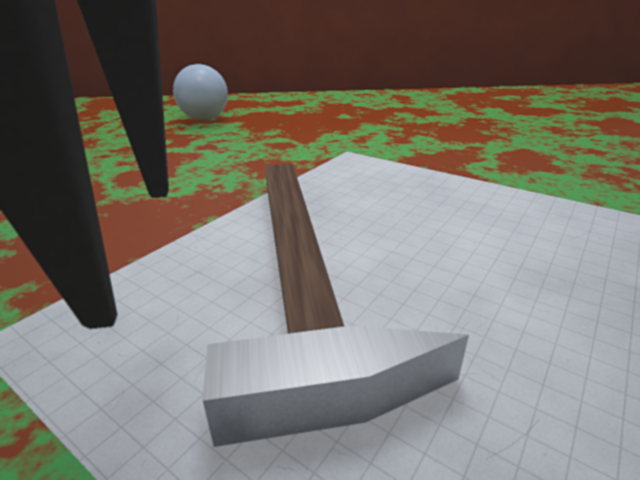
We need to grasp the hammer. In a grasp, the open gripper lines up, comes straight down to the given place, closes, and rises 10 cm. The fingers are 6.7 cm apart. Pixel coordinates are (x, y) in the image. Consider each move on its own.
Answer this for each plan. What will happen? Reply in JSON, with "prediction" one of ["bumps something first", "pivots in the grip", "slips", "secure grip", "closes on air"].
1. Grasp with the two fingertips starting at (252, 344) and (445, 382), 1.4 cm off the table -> {"prediction": "slips"}
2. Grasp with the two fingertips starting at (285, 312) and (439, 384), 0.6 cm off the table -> {"prediction": "bumps something first"}
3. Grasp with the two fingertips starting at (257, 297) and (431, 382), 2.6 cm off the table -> {"prediction": "closes on air"}
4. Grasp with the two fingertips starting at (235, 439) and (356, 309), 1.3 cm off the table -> {"prediction": "slips"}
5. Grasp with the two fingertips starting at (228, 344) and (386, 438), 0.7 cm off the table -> {"prediction": "secure grip"}
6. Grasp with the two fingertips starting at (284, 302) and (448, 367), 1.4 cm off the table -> {"prediction": "bumps something first"}
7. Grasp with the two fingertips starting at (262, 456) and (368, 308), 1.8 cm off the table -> {"prediction": "slips"}
